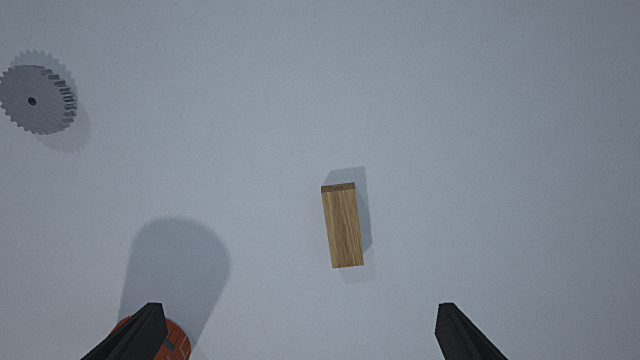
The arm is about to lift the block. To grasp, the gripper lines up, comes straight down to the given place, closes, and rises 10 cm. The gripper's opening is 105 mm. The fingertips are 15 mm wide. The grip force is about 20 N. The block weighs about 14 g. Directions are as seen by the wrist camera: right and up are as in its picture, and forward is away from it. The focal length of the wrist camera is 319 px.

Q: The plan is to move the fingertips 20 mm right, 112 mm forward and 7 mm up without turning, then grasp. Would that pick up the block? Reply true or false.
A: false
